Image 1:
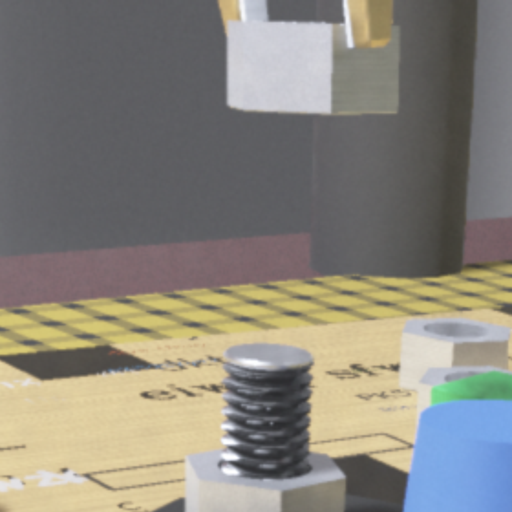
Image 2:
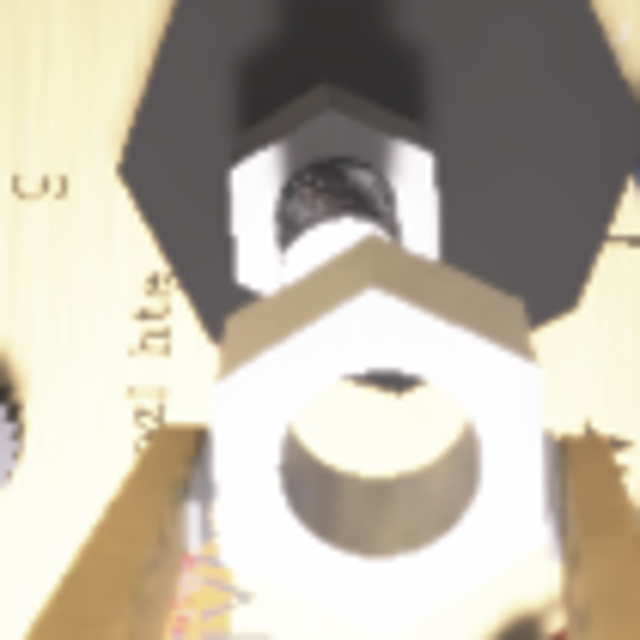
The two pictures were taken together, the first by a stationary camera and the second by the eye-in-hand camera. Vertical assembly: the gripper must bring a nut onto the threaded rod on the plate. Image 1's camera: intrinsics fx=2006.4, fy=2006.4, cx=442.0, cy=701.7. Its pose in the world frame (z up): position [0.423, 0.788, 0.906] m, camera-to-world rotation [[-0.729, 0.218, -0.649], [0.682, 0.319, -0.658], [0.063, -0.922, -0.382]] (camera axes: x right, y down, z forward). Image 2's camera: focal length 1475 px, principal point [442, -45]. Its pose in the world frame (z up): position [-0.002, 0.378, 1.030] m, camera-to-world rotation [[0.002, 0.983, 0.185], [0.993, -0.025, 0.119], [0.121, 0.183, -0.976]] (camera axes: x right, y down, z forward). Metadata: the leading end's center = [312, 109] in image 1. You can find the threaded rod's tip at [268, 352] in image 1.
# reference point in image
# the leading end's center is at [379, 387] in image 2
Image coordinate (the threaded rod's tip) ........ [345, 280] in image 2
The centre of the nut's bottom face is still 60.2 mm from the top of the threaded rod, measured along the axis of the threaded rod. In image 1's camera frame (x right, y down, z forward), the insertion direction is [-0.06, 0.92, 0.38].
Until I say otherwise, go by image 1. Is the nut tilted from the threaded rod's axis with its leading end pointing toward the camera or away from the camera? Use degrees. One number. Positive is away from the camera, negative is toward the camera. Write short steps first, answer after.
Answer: If it were straight, the nut would be seen about 84° from end-on
It's seen about 88° from end-on
Its back end leans 88 - 84 = 4° away from the camera, so its leading end points toward the camera
Answer: -4
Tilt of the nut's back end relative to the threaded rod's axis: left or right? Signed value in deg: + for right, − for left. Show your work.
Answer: Leading end at [312, 109]
20 mm back along its center line: [312, 24]
If it were straight, that would be at [315, 25]
The difference has a component of 2.4 px left
At about 4.1 px/mm, that's 2.4 / 4.1 = 0.6 mm
Its back end leans asin(0.6 / 20) = 2° that way, so its leading end points right
Answer: -2
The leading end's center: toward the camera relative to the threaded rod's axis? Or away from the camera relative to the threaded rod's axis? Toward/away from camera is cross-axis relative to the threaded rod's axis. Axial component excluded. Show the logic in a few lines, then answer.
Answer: Image 1: leading end at [312, 109], threaded rod at [268, 352]
Image 2: leading end at [379, 387], threaded rod at [345, 280]
Let g be the gap along the axis, d the offset away from image 1's camera, and s the offset to the right in image 1
s ≈ 8.8 mm
In image 1 it looks 59.9 mm out along the axis: 0.97 g + 0.22 d = 59.9
In image 2 it looks 14.5 mm out along the axis: 0.4 g - 0.66 d - 0.64 s = 14.5
Solving: g = 60.4 mm, d = 6.1 mm
Answer: Away
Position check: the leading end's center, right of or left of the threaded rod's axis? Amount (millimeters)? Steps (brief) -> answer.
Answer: Leading end at [312, 109], threaded rod at [268, 352]
Gap along the axis ≈ 60.2 mm
Pushed straight on, it lands at [303, 349]
Its miss has a component of 34.3 px right
Scale that way ≈ 3.88 px/mm
Offset = 34.3 / 3.88 = 8.8 mm
Answer: Right, 8.8 mm
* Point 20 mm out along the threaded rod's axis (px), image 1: [271, 274]
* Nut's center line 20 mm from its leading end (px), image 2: [381, 464]
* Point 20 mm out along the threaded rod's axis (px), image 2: [352, 330]
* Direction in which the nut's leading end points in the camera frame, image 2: [-0.05, -0.17, 0.98]
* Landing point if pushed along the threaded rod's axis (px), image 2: [351, 223]
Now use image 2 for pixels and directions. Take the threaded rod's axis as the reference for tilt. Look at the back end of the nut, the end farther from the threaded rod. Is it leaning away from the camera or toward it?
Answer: Toward it
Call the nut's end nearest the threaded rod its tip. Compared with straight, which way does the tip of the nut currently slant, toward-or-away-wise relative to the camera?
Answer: Away from the camera
